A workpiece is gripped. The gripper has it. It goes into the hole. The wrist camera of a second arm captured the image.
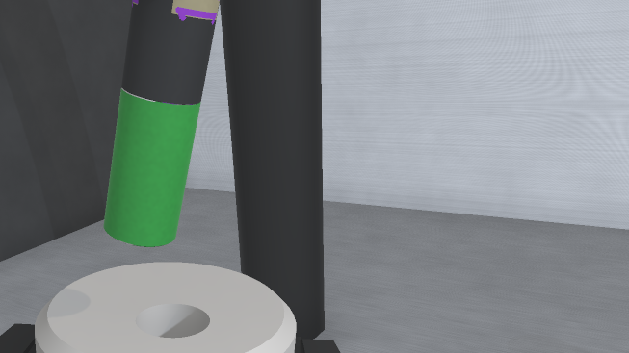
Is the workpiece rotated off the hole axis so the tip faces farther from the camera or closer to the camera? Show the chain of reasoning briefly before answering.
If it were straight, the workpiece would be seen about 71° from end-on
It's seen about 65° from end-on
Its tail end leans 71 - 65 = 6° closer to the camera, so its tip points farther from the camera
Answer: Farther

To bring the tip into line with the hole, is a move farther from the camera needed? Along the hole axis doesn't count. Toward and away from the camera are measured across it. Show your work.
Tip at (139, 232), hole at (172, 319)
Gap along the axis ≈ 12.6 mm
Pushed straight in, it lands at (140, 310)
Its miss has a component of 9.8 px farther from the camera
Scale that way ≈ 3.02 px/mm
Offset = 9.8 / 3.02 = 3.2 mm
Answer: No

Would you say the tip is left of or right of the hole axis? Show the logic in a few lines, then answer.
Tip at (139, 232), hole at (172, 319)
Gap along the axis ≈ 12.6 mm
Pushed straight in, it lands at (140, 310)
Its miss has a component of 32.1 px left
Scale that way ≈ 6.72 px/mm
Offset = 32.1 / 6.72 = 4.8 mm
Answer: Left

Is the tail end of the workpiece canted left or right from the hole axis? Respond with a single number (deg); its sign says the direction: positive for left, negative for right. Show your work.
Tip at (139, 232)
30 mm back along its center line: (173, 15)
If it were straight, that would be at (137, 10)
The difference has a component of 36.7 px right
At about 7.98 px/mm, that's 36.7 / 7.98 = 4.6 mm
Its tail end leans asin(4.6 / 30) = 9° that way, so its tip points left
Answer: -9
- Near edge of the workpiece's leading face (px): (138, 247)
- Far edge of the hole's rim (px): (172, 303)
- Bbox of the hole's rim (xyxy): [135, 303, 209, 337]
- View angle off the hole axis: 63 degrees
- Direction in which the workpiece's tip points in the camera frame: [-0.20, 0.89, 0.41]
